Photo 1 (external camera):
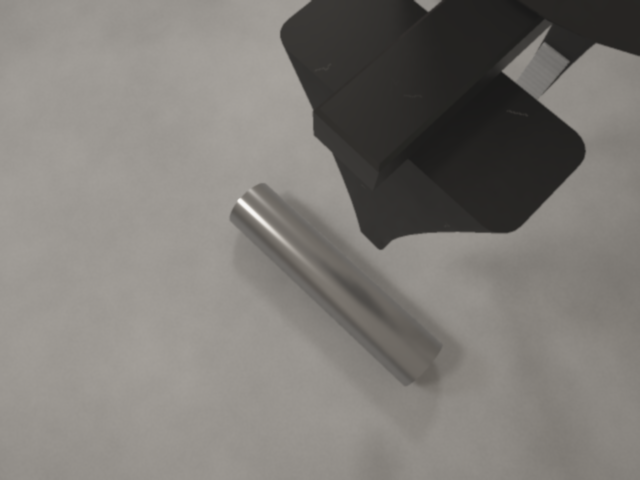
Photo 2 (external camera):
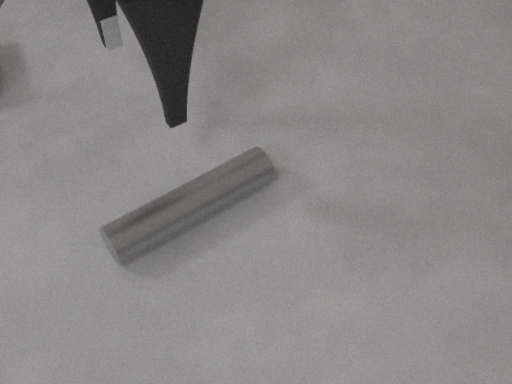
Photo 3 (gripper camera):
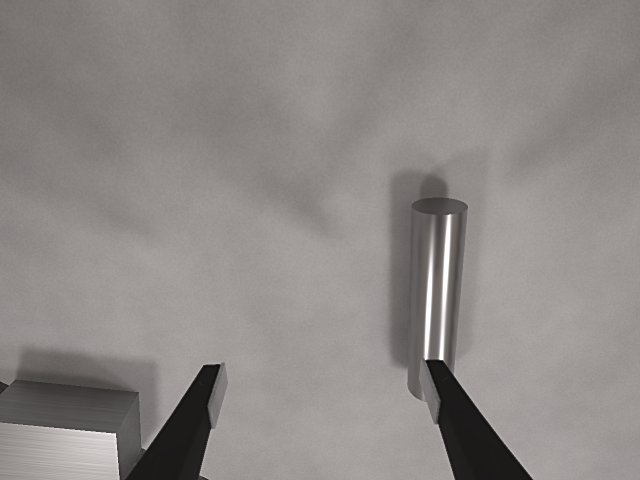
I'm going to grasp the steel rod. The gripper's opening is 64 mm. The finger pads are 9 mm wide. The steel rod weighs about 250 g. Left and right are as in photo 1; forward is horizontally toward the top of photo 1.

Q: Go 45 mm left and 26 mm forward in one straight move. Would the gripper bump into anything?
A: No.
